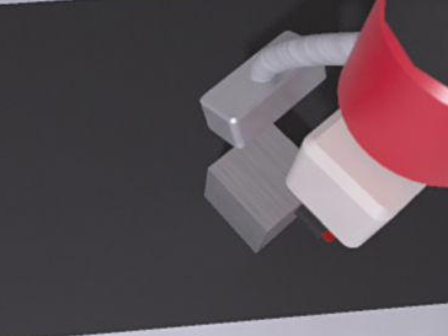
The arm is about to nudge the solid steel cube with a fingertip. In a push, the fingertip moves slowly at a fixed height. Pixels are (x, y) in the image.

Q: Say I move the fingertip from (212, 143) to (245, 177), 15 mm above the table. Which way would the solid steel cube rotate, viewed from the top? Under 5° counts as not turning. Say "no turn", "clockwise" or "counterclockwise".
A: no turn
